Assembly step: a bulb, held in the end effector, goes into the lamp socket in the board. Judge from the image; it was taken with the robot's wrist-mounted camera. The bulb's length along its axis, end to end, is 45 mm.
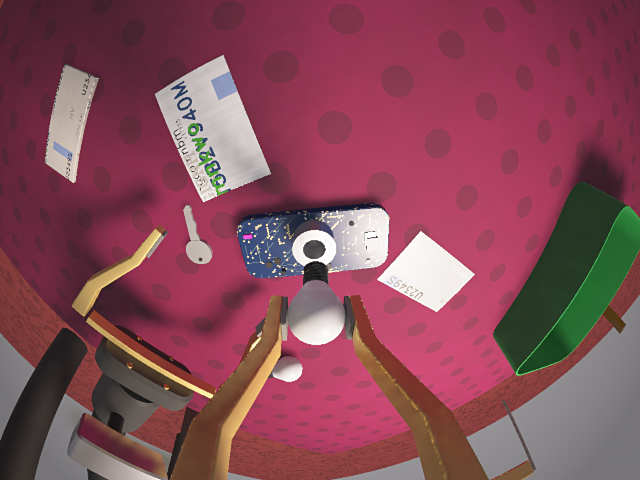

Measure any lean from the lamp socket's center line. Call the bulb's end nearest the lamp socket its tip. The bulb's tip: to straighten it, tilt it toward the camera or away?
Away, by 13°.
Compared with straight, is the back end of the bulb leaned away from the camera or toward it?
Away from the camera
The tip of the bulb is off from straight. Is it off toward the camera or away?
toward
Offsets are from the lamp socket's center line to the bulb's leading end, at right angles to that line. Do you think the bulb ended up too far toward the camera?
Yes
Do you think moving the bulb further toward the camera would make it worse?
Yes
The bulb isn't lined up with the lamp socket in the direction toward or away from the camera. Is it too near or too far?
Too near
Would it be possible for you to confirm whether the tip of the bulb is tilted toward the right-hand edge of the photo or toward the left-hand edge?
It is tilted toward the right-hand edge.
